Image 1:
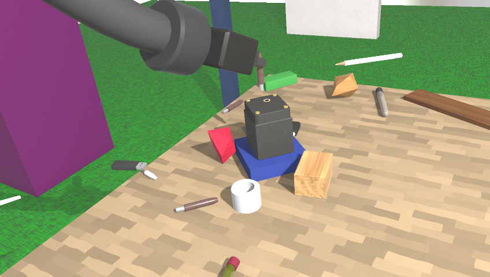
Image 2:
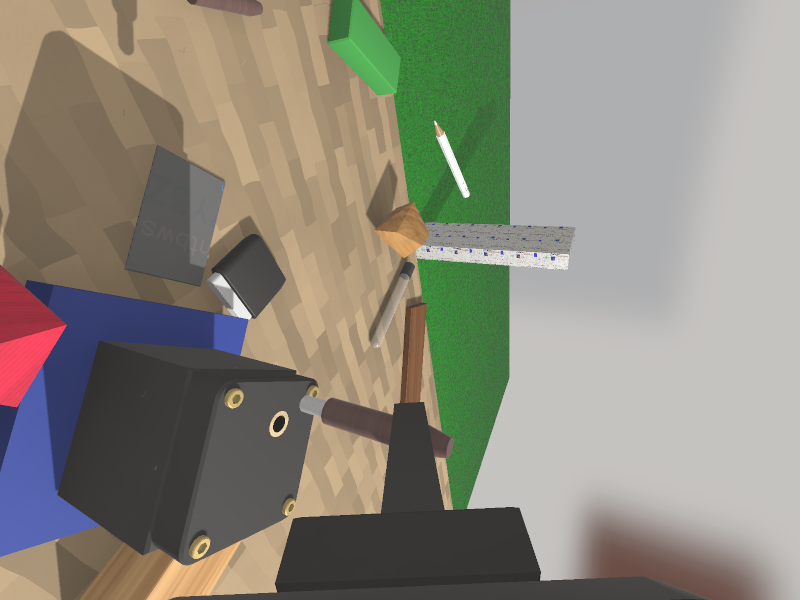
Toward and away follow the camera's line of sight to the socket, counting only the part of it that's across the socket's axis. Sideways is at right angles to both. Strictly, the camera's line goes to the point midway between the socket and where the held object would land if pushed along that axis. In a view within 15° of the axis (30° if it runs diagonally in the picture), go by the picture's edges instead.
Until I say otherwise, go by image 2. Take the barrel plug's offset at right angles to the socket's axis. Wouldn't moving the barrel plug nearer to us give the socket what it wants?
No
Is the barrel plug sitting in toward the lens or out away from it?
in
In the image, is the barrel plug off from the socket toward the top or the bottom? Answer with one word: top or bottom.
top
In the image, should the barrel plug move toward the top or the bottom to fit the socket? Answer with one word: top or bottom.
bottom
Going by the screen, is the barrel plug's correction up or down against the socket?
The correction is down on the screen.
